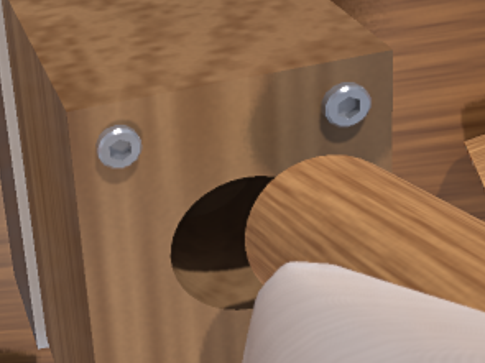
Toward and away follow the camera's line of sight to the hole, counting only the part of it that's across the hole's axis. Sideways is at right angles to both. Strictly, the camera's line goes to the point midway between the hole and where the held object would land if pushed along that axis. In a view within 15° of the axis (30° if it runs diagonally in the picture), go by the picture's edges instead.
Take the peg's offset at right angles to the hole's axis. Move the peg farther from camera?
Yes

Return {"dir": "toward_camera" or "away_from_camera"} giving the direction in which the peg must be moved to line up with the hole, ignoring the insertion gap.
{"dir": "away_from_camera"}

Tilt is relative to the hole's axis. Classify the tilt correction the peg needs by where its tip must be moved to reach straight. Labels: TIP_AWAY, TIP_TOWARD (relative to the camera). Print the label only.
TIP_TOWARD

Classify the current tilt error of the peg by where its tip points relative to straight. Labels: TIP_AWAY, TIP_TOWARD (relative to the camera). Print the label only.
TIP_AWAY

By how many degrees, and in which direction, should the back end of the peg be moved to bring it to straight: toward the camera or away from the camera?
10°, away from the camera

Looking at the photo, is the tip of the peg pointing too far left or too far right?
It's pointing too far left.

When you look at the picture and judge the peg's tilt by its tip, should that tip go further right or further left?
The tip should go further right.

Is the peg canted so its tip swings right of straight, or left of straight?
Left

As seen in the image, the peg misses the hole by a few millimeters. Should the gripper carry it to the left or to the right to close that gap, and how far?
To the left, 7.8 mm

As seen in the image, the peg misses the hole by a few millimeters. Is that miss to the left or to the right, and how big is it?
To the right, 7.8 mm
